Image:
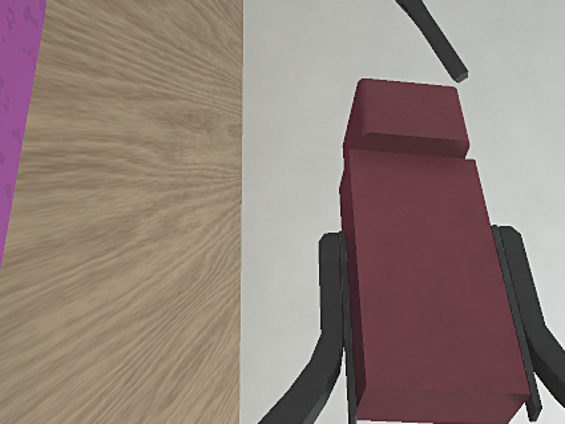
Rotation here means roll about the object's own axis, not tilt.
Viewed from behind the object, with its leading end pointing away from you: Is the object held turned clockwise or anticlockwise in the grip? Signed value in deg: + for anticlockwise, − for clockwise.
-10
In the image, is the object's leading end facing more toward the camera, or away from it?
Away
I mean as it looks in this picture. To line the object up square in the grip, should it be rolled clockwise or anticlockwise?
Anticlockwise
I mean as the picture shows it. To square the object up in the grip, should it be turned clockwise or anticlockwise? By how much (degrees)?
Anticlockwise, 10°
